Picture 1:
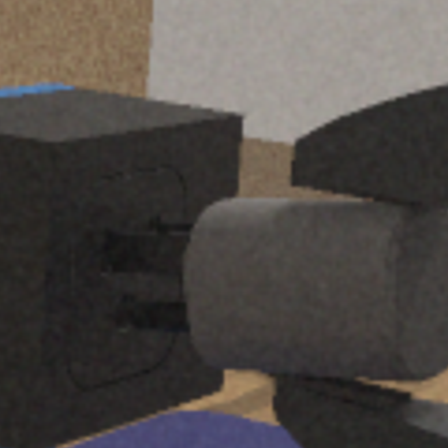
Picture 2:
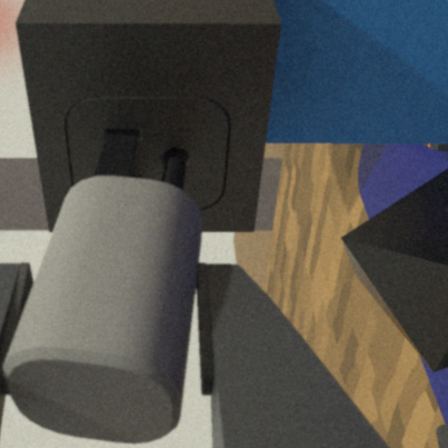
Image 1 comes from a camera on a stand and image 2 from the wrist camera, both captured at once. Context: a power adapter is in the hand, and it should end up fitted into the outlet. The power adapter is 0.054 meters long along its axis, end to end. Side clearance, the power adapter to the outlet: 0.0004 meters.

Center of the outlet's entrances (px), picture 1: [128, 276]
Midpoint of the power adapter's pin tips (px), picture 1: [136, 278]
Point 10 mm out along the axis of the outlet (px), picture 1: [181, 287]
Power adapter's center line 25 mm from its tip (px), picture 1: [268, 284]
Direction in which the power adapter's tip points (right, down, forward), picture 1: [-0.86, -0.01, 0.51]
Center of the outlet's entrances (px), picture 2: [148, 158]
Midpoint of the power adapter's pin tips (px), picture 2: [148, 162]
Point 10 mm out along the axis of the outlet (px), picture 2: [147, 190]
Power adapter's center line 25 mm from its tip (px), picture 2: [126, 252]
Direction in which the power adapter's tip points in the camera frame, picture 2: [0.13, -0.63, 0.77]
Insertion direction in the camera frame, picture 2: [0.00, -0.61, 0.79]
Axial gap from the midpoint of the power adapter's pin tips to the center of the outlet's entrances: 1 mm
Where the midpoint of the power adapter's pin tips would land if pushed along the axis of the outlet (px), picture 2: [148, 157]
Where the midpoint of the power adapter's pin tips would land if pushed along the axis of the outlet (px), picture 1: [129, 276]

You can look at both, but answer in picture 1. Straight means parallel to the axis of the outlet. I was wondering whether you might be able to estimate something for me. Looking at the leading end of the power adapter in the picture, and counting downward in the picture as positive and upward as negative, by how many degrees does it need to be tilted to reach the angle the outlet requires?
-7°

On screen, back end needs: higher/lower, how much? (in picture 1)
Lower, 7°

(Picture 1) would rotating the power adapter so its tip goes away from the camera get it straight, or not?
no

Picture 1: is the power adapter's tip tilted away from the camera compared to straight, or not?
yes

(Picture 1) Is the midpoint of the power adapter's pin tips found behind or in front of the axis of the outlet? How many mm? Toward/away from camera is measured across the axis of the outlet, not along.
0 mm
